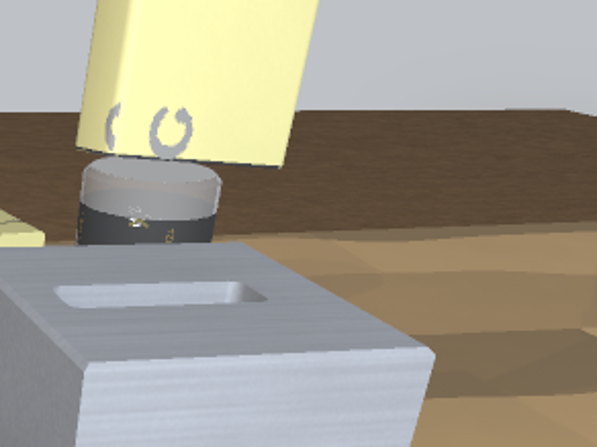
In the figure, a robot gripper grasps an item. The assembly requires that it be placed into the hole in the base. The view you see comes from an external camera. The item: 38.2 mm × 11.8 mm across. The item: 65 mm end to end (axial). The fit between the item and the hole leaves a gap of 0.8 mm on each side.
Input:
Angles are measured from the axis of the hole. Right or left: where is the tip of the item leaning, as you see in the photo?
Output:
left

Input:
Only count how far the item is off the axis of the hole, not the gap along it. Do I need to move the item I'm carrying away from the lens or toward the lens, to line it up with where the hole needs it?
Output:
I need to move it away from the lens.

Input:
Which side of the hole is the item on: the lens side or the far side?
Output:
the lens side

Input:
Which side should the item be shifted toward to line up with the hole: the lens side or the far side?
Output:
the far side

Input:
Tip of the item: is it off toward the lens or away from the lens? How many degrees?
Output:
Toward the lens, 7°

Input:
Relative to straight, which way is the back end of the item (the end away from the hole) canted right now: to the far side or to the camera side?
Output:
Far side
